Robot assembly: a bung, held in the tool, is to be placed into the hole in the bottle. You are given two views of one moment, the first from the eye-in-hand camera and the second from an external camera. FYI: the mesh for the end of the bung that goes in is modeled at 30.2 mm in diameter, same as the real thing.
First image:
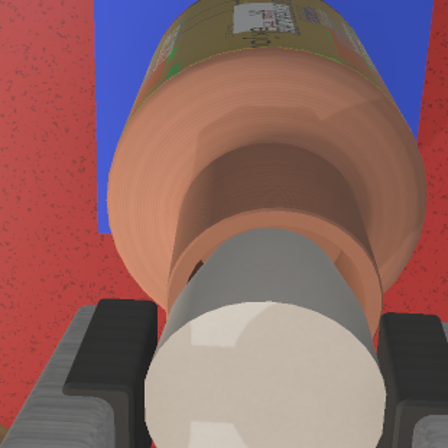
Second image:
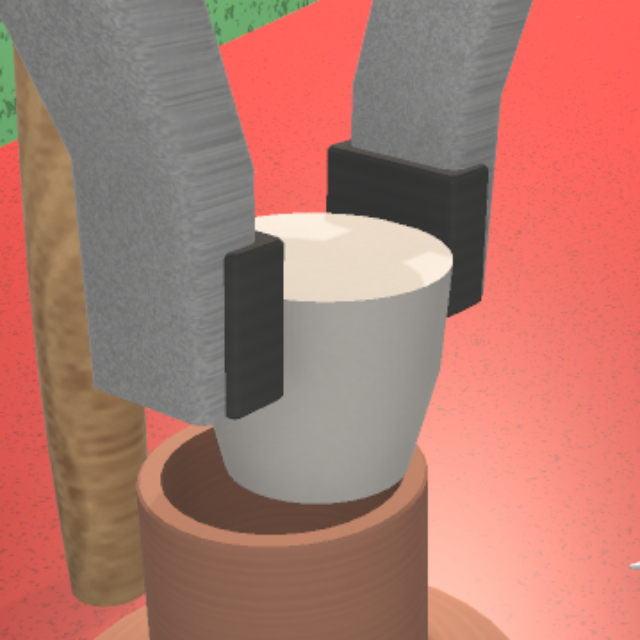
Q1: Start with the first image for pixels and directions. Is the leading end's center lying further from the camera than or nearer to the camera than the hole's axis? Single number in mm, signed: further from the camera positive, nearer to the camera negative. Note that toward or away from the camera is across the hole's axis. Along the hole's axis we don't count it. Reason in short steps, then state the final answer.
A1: The first image: leading end at [269, 291], hole at [274, 307]
The second image: leading end at [317, 459], hole at [284, 469]
Let g be the gap along the axis, d the offset away from the first image's camera, and s the offset to the right in the first image
s ≈ -0.7 mm
In the first image it looks -2.7 mm out along the axis: 0.55 g + 0.83 d = -2.7
In the second image it looks 1.0 mm out along the axis: 0.87 g + 0.3 d - 0.4 s = 1.0
Solving: g = 2.5 mm, d = -4.9 mm
Final answer: -4.9
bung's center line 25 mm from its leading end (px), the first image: [265, 392]
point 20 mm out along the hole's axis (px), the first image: [280, 385]
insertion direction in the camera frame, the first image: [-0.03, -0.32, 0.95]
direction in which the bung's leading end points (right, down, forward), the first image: [0.03, -0.31, 0.95]
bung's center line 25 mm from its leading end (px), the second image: [320, 276]
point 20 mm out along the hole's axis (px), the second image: [278, 329]
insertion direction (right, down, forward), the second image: [-0.03, 0.91, 0.41]
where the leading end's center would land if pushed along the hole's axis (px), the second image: [318, 476]
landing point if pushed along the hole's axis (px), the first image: [269, 282]

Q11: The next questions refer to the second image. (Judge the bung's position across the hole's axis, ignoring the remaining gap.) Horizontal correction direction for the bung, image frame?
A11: left

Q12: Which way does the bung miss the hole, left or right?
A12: right

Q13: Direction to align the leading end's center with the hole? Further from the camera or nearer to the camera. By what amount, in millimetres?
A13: further, 2.3 mm

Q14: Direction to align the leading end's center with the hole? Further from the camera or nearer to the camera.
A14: further

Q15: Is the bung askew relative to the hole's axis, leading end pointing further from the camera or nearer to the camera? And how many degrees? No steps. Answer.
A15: nearer, 2°

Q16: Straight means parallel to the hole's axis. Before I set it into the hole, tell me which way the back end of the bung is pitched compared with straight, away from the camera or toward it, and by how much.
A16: Away from the camera by 2°
